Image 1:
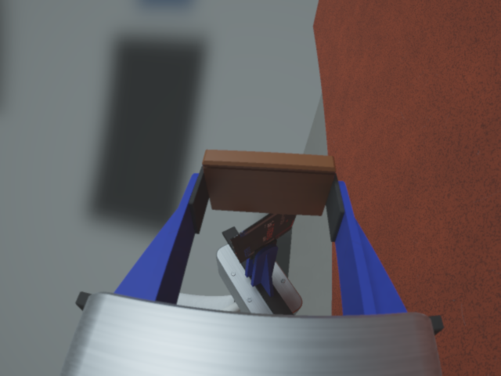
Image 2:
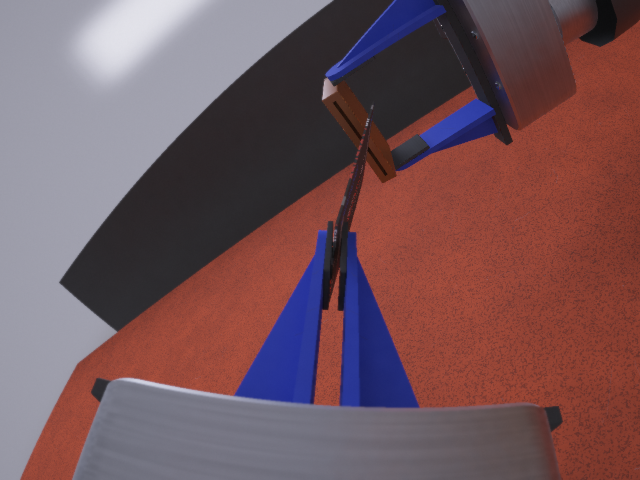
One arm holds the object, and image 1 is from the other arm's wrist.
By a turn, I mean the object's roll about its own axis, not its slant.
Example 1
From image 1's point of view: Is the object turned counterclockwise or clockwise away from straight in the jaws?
counterclockwise
